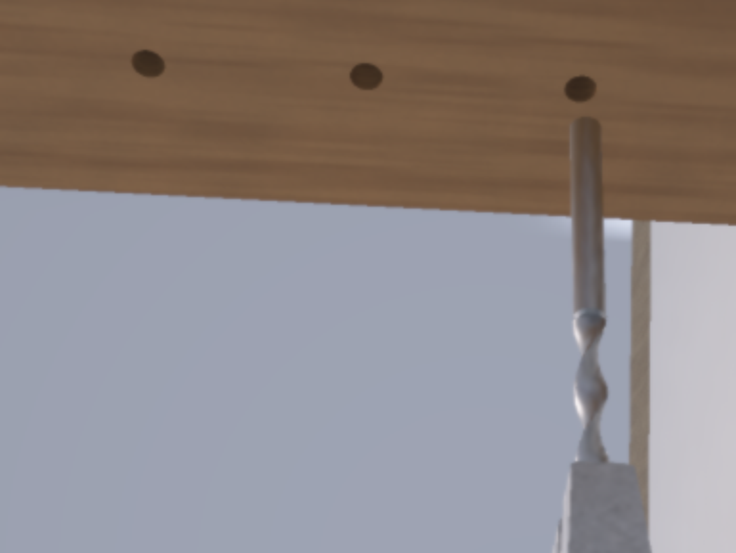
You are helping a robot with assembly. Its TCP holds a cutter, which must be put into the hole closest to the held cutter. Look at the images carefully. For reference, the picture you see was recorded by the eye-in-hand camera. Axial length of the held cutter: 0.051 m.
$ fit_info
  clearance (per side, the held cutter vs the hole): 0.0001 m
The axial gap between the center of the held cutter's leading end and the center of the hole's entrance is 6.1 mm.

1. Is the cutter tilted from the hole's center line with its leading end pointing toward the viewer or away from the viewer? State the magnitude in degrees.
5° toward
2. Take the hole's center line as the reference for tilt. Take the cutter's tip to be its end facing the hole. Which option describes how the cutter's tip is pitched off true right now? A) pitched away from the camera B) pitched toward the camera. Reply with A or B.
B
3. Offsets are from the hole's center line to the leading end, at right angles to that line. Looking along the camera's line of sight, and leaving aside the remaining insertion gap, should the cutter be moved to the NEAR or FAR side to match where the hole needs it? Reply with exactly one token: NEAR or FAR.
FAR
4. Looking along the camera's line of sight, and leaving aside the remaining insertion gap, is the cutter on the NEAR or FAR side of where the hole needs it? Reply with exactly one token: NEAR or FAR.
NEAR
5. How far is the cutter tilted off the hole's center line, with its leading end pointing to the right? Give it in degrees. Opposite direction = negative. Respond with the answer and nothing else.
1
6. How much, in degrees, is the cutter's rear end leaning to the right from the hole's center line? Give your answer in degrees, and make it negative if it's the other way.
-1
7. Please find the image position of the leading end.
(585, 125)
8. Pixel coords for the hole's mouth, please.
(580, 89)
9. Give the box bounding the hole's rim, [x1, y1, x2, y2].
[564, 75, 597, 102]
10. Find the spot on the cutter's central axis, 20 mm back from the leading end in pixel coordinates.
(589, 293)
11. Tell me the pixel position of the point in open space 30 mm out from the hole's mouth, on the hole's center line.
(592, 317)
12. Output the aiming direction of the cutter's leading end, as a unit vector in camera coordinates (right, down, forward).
[0.01, -0.90, 0.44]
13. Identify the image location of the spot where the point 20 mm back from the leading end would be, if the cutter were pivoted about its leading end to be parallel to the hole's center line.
(593, 279)
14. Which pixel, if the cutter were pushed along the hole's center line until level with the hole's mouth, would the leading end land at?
(582, 83)
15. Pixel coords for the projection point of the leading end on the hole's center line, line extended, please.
(582, 131)
